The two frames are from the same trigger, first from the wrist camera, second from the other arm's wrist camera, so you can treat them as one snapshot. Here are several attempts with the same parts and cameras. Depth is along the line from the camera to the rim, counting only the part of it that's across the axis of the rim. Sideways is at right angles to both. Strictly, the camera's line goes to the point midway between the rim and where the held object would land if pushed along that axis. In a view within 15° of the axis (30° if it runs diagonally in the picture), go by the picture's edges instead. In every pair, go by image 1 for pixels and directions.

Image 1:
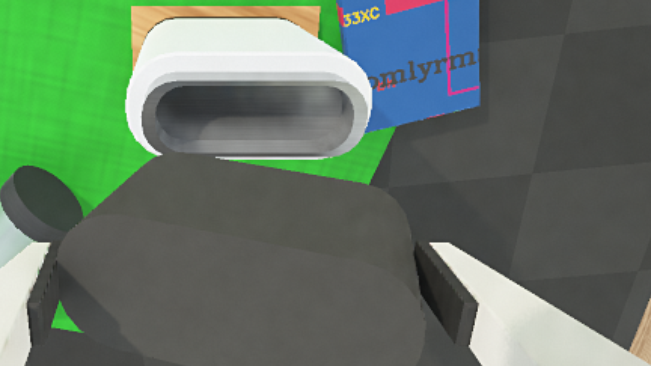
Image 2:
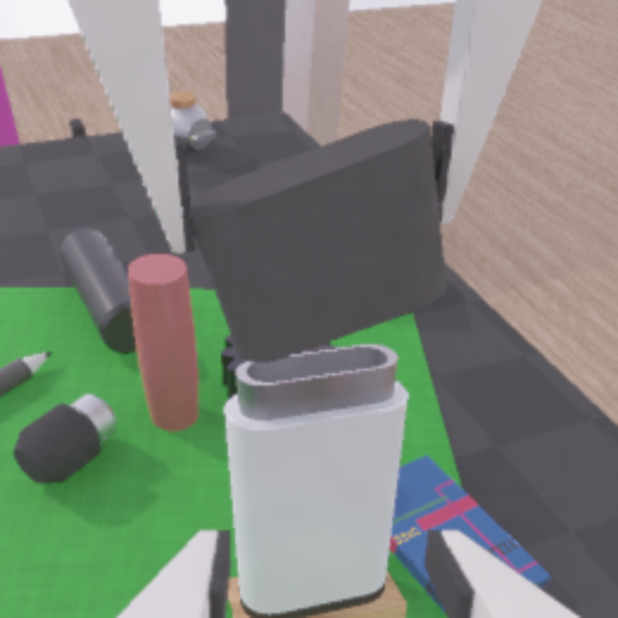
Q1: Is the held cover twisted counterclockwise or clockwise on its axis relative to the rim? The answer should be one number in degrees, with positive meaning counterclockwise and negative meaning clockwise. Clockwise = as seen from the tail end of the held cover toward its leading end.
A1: -5.5
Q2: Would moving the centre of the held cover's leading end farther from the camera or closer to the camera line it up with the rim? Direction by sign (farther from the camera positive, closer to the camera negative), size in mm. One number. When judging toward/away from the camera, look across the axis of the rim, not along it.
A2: -12.6
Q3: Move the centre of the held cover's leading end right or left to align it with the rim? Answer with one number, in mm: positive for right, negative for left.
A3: +5.0
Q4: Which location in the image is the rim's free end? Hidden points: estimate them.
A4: (254, 119)
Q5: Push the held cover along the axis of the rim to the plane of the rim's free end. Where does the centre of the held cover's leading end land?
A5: (251, 188)

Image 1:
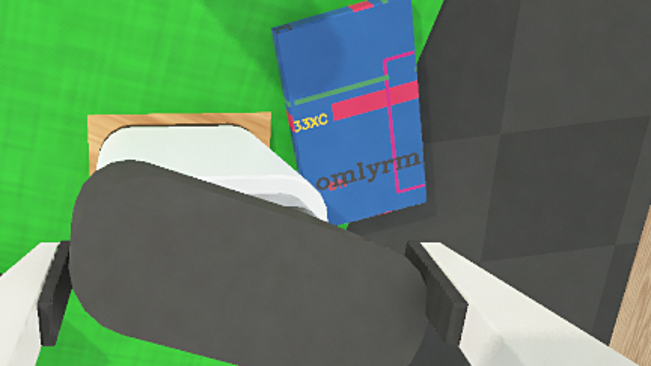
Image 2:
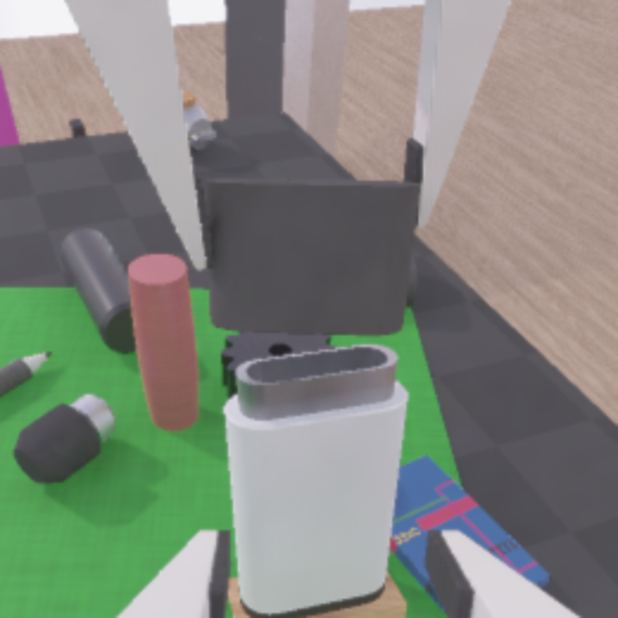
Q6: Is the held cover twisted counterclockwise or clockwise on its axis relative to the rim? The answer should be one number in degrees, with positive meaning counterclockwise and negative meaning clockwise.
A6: -19.3
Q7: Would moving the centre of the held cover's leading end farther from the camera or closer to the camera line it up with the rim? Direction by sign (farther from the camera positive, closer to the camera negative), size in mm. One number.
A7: +4.0
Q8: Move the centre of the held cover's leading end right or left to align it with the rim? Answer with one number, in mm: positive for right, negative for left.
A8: +0.8
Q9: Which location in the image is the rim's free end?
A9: (214, 244)
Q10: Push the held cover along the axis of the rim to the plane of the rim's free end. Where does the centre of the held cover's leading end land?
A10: (203, 227)

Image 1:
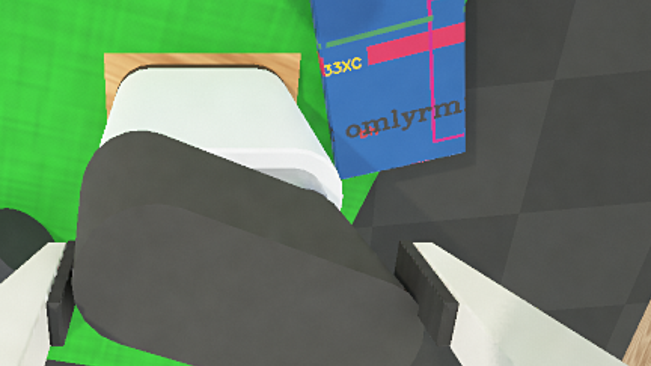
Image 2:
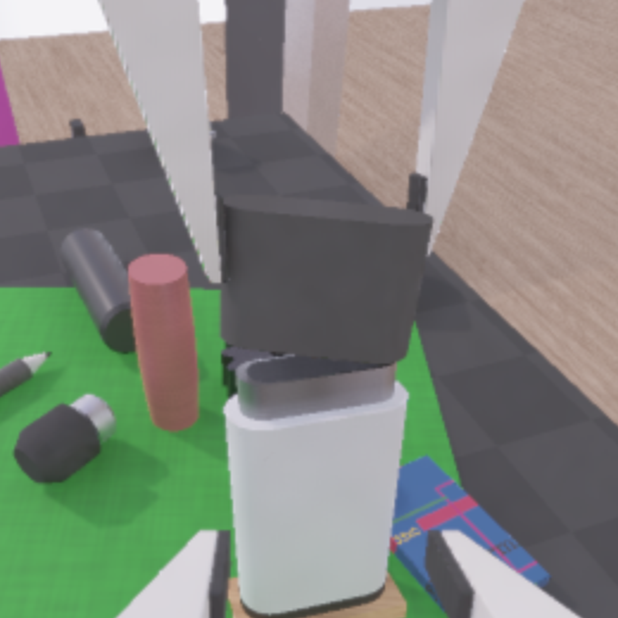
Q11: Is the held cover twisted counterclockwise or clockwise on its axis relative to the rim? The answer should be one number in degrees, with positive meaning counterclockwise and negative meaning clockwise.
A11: -23.2
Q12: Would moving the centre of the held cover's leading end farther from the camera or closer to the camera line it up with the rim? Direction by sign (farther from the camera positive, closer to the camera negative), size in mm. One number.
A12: +3.6
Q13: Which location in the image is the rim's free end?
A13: (217, 225)
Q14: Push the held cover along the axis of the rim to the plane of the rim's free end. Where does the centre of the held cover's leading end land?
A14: (217, 207)

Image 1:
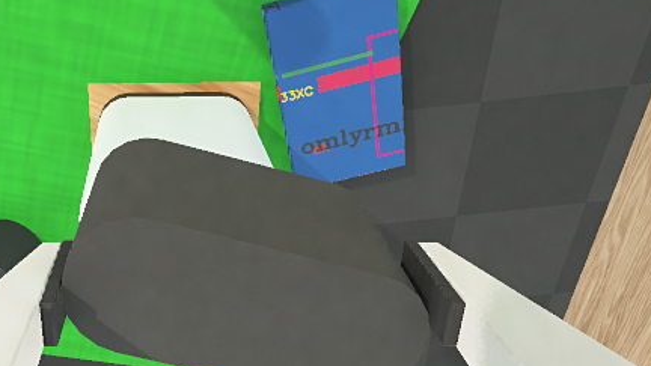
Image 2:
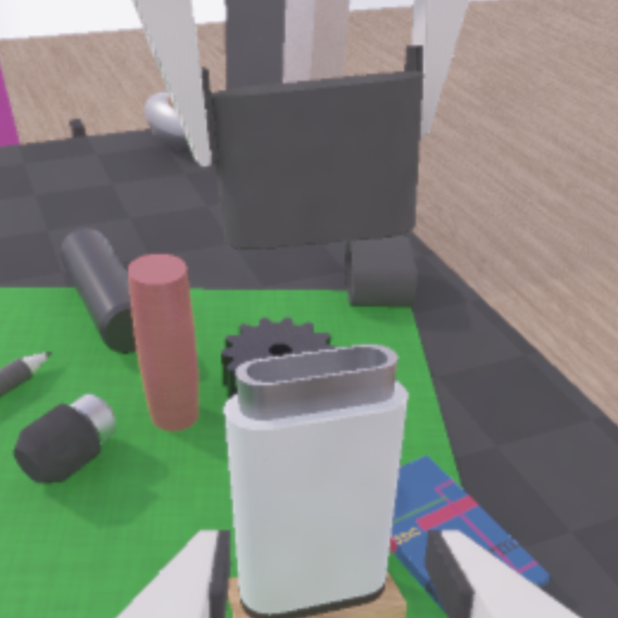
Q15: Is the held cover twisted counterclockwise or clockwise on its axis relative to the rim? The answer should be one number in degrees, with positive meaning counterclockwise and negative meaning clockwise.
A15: -14.7
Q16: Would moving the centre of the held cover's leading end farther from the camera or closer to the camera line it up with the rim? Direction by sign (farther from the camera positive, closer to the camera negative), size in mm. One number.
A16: +17.6
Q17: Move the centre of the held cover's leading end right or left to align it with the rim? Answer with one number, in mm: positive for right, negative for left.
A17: -9.1
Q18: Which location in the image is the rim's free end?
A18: (187, 241)
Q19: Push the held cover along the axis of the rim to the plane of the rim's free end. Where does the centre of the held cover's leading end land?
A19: (217, 159)

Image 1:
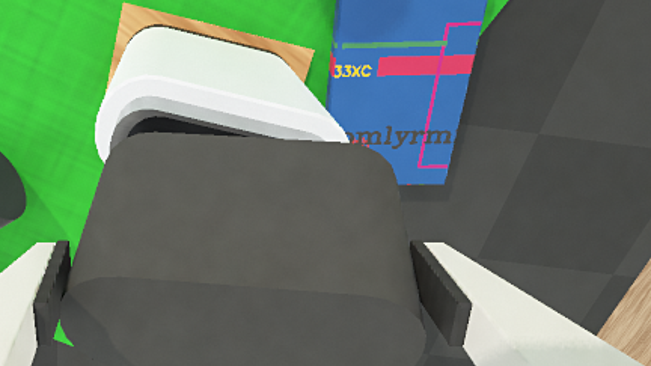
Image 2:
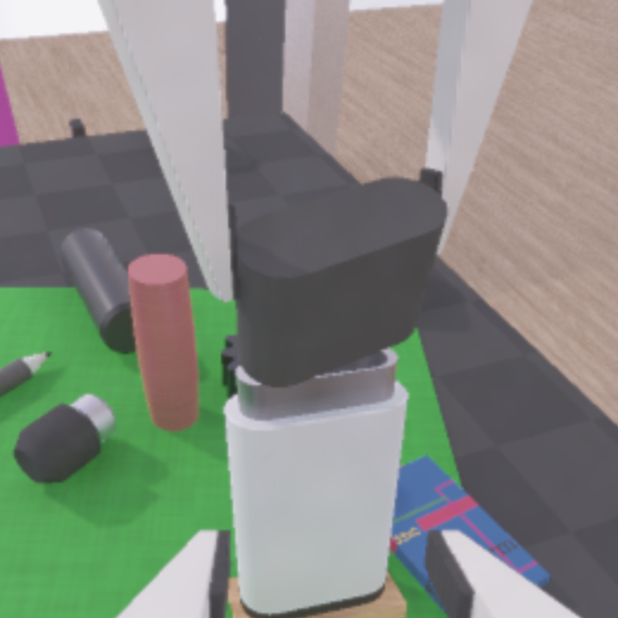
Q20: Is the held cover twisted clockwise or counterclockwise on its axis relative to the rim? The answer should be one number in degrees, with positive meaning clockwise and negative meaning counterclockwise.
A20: -13.4
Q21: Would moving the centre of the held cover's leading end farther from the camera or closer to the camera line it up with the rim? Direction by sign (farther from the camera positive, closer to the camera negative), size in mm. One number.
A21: -1.4
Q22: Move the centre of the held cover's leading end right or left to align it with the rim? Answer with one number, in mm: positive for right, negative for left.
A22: -2.2
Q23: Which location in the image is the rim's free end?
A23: (228, 168)
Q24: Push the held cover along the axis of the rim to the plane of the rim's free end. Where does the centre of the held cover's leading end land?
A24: (242, 172)

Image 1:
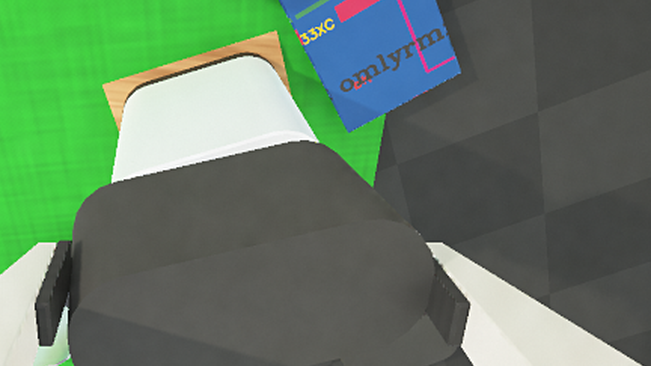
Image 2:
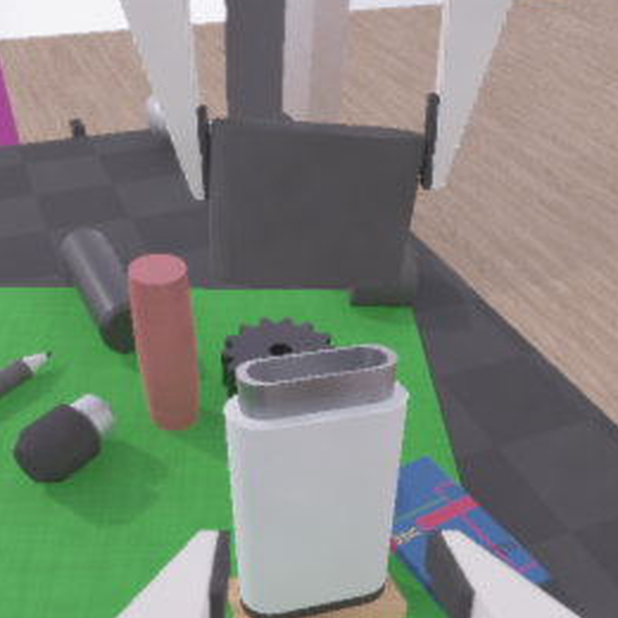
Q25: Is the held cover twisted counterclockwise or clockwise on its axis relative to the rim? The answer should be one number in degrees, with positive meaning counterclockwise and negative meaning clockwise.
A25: -5.8
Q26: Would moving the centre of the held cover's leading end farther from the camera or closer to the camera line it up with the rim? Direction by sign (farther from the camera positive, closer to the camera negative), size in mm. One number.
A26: +10.6
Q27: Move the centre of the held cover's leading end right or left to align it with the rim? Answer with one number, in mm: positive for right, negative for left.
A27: +1.4
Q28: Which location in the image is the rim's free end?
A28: (221, 218)
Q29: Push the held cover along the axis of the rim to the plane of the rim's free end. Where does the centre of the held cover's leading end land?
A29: (206, 171)
